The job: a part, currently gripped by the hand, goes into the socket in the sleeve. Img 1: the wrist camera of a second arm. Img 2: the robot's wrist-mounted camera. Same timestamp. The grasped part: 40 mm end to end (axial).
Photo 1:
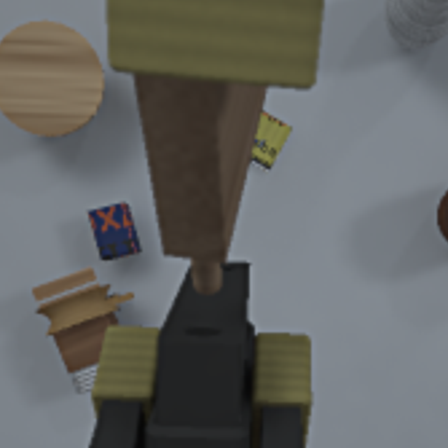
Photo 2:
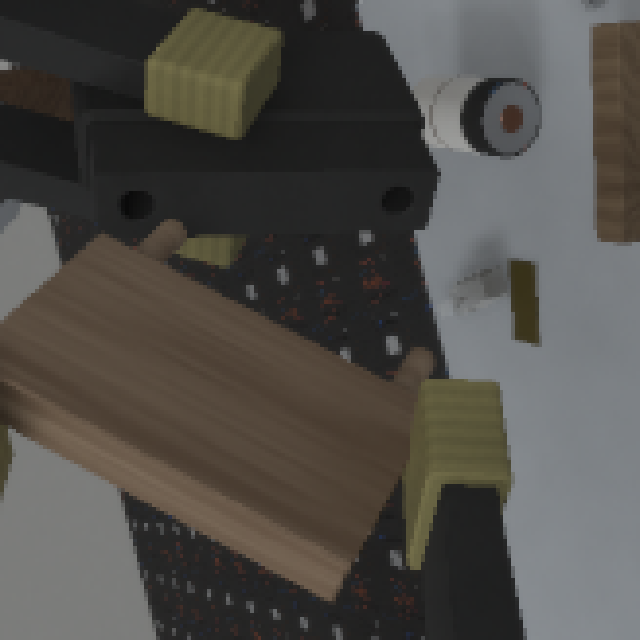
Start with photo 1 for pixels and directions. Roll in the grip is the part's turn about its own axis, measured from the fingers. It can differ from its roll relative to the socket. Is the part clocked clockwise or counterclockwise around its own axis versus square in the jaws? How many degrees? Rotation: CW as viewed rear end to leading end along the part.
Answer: clockwise, 11°
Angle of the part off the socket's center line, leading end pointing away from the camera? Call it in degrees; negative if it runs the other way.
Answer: 37
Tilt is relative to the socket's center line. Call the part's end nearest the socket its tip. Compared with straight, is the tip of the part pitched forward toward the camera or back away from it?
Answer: The tip is pitched back away from the camera.
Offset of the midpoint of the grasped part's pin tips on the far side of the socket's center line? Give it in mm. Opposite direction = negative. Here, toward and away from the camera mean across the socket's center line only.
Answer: 1
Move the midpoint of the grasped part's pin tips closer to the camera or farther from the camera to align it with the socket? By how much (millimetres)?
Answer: closer, 1 mm
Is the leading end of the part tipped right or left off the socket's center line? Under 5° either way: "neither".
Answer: neither
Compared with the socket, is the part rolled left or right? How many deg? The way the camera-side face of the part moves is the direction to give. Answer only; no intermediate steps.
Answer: left, 7°
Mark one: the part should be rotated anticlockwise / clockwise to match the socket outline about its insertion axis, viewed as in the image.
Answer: anticlockwise
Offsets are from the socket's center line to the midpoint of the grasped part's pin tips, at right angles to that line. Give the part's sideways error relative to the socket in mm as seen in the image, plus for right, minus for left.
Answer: +3 mm
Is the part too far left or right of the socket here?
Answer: right
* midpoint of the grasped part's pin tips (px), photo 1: (231, 192)
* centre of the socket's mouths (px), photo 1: (212, 293)
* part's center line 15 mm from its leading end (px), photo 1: (227, 115)
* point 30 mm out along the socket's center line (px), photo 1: (216, 103)
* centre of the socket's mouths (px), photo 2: (272, 204)
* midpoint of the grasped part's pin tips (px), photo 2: (298, 292)
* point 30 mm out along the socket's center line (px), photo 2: (314, 346)
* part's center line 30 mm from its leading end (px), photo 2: (190, 428)
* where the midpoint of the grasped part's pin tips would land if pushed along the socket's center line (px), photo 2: (276, 218)
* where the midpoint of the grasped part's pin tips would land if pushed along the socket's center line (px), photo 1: (228, 293)
